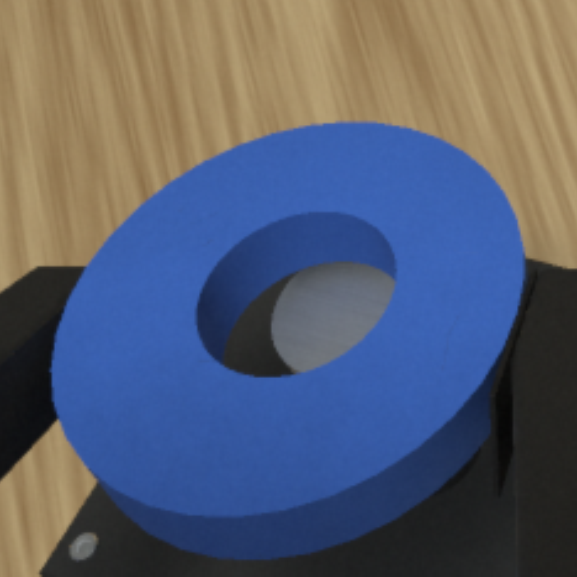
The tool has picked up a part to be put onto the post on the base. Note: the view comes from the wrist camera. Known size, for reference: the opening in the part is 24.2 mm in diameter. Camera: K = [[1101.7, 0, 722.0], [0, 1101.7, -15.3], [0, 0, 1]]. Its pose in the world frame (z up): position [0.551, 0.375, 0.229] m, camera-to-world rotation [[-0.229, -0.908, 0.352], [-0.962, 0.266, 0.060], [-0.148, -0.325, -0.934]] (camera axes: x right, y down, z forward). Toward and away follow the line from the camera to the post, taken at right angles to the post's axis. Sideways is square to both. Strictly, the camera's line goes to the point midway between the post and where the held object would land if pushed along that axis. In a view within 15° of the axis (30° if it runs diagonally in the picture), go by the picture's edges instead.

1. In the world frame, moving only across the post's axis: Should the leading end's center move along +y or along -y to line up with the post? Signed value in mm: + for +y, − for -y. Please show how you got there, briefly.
Move right ≈ 4.3 mm, along [0.45, -0.83, -0.34]
Move to the far side ≈ 4.2 mm, along [0.82, 0.53, -0.21]
y: 4.3 × -0.83 + 4.2 × 0.53 = -1.3 mm
So: -1.3

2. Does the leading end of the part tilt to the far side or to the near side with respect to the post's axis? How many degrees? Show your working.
If it were straight, the part would be seen about 32° from end-on
It's seen about 36° from end-on
Its back end leans 36 - 32 = 4° to the far side, so its leading end points to the near side
So: Near side, 4°

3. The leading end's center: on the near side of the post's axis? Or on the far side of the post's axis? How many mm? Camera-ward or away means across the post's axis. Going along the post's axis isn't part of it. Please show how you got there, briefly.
Leading end at [319, 338], post at [341, 309]
Gap along the axis ≈ 3.9 mm
Pushed straight on, it lands at [328, 350]
Its miss has a component of 25.7 px to the near side
Scale that way ≈ 6.2 px/mm
Offset = 25.7 / 6.2 = 4.1 mm
So: Near side, 4.1 mm

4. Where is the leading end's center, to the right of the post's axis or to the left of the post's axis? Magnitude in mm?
Left, 4.3 mm

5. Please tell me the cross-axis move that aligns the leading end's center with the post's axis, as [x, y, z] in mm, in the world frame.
[5.4, -1.4, -2.3]

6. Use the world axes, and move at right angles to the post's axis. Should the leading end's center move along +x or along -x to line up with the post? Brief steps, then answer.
Move right ≈ 4.3 mm, along [0.45, -0.83, -0.34]
Move to the far side ≈ 4.2 mm, along [0.82, 0.53, -0.21]
x: 4.3 × 0.45 + 4.2 × 0.82 = 5.4 mm
So: +x

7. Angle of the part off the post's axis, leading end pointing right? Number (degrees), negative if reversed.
-7

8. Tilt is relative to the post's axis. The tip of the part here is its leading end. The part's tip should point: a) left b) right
b
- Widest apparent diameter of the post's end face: 150 px
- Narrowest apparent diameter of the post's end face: 116 px
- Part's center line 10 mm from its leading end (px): [300, 295]
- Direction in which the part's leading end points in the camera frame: [0.00, 0.76, 0.65]
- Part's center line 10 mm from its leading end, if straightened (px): [294, 304]
